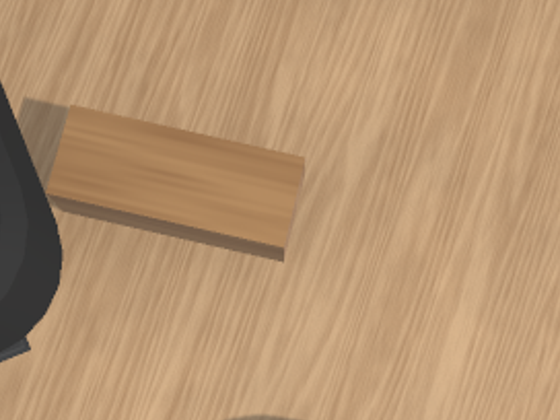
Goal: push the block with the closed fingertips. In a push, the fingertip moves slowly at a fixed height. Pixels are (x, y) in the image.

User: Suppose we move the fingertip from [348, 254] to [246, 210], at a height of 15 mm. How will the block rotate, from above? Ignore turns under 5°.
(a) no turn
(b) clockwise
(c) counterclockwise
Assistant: a
